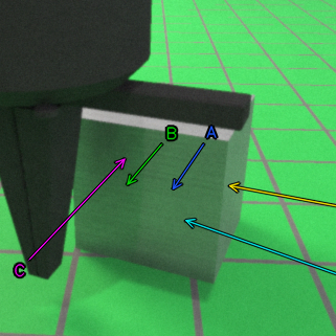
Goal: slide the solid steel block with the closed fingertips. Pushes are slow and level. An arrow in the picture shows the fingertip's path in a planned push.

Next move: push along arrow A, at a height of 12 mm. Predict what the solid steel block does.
It slides along with almost no turn.

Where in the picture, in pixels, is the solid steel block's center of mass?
[163, 172]
